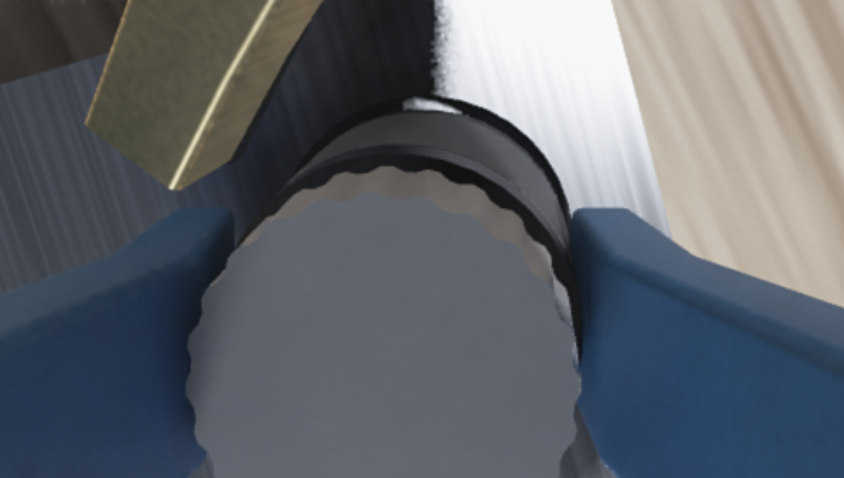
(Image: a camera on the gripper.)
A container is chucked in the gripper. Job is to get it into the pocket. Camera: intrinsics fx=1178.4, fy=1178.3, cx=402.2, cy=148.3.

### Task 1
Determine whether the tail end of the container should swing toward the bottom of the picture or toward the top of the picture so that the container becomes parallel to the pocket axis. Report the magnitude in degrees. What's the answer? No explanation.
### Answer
up, 1°
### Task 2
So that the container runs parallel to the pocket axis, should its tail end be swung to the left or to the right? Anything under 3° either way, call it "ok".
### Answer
right
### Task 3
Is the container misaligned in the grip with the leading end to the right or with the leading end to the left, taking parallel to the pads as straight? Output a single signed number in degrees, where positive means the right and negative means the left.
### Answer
6
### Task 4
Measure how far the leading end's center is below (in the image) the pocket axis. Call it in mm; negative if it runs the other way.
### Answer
0
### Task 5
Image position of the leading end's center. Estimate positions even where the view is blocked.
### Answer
[425, 247]
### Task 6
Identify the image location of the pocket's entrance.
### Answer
[424, 243]
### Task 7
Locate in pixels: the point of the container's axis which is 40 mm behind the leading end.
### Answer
[390, 355]
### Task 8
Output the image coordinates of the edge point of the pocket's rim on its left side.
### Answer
[275, 243]
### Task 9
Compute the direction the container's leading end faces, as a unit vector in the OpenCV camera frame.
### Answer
[0.10, -0.16, 0.98]
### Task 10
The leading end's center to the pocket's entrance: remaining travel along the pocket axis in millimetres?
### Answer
Hard to tell from nearly end-on: probably 0 to 6 mm. A look from the side would help.
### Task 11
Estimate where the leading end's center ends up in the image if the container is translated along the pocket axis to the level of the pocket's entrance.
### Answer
[425, 244]
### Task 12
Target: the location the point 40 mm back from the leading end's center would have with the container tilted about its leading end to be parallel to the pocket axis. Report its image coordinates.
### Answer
[433, 347]
